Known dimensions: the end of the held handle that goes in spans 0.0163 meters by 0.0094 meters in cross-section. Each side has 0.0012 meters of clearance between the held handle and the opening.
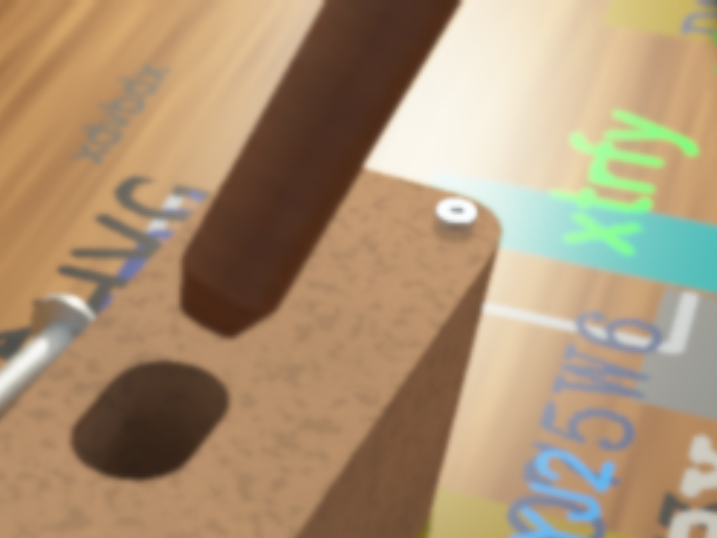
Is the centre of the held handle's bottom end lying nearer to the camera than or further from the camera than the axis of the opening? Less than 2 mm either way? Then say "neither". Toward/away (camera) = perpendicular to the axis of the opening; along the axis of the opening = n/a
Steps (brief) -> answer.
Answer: Lower end at (211, 316), opening at (150, 418)
Gap along the axis ≈ 11.8 mm
Pushed straight in, it lands at (200, 422)
Its miss has a component of 1.0 px nearer to the camera
Scale that way ≈ 6.8 px/mm
Offset = 1.0 / 6.8 = 0.1 mm
So: neither

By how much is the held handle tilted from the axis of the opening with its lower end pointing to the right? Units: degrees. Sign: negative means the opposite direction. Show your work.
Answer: Lower end at (211, 316)
20 mm back along its center line: (336, 102)
If it were straight, that would be at (234, 102)
The difference has a component of 104.9 px to the right
At about 12.73 px/mm, that's 104.9 / 12.73 = 8.2 mm
Its rear end leans asin(8.2 / 20) = 24° that way, so its lower end points to the left
So: -24

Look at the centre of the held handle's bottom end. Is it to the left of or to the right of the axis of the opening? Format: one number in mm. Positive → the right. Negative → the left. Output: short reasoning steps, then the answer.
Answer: Lower end at (211, 316), opening at (150, 418)
Gap along the axis ≈ 11.8 mm
Pushed straight in, it lands at (200, 422)
Its miss has a component of 49.9 px to the right
Scale that way ≈ 10.81 px/mm
Offset = 49.9 / 10.81 = 4.6 mm
So: +4.6

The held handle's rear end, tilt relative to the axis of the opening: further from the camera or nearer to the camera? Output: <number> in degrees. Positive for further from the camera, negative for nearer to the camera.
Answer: +19

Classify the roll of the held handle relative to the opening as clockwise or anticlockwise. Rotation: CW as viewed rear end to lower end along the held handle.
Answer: Anticlockwise
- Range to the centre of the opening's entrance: 15.3 cm
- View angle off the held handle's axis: 76°
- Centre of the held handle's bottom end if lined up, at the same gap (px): (159, 312)
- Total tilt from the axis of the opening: 31°
